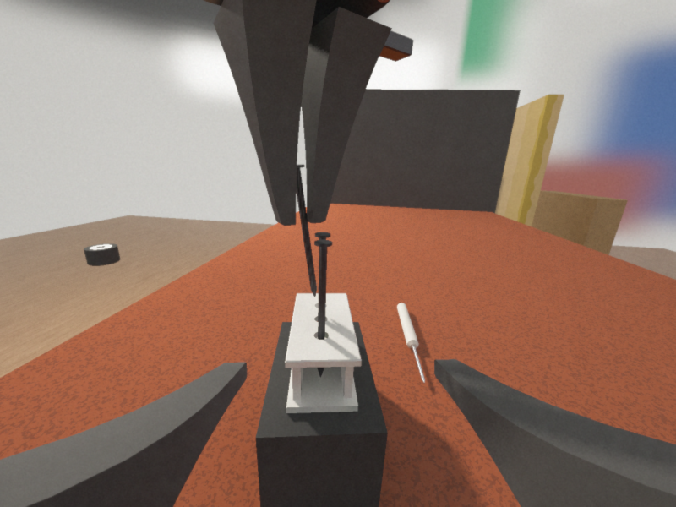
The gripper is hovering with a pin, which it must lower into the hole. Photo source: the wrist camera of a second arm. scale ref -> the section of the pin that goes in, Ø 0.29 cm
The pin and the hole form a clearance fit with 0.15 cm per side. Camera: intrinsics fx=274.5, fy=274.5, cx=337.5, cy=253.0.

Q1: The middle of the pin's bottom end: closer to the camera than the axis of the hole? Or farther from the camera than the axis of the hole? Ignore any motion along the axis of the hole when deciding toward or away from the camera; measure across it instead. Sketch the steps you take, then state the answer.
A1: Tip at (315, 297), hole at (320, 305)
Gap along the axis ≈ 6.3 mm
Pushed straight in, it lands at (314, 309)
Its miss has a component of 3.9 px closer to the camera
Scale that way ≈ 1.02 px/mm
Offset = 3.9 / 1.02 = 3.8 mm
Answer: Closer
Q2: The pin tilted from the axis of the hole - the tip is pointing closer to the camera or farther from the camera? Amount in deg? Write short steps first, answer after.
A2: If it were straight, the pin would be seen about 64° from end-on
It's seen about 60° from end-on
Its upper end leans 64 - 60 = 4° closer to the camera, so its tip points farther from the camera
Answer: Farther, 4°
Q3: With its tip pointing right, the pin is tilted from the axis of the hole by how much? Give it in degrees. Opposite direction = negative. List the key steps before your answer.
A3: Tip at (315, 297)
50 mm back along its center line: (299, 188)
If it were straight, that would be at (316, 186)
The difference has a component of 16.7 px left
At about 2.49 px/mm, that's 16.7 / 2.49 = 6.7 mm
Its upper end leans asin(6.7 / 50) = 8° that way, so its tip points right
Answer: 8
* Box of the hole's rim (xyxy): [314, 302, 326, 308]
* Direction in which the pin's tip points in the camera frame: [0.09, 0.92, 0.37]
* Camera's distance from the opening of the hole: 13.6 cm
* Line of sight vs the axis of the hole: 62°
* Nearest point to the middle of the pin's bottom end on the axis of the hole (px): (321, 293)
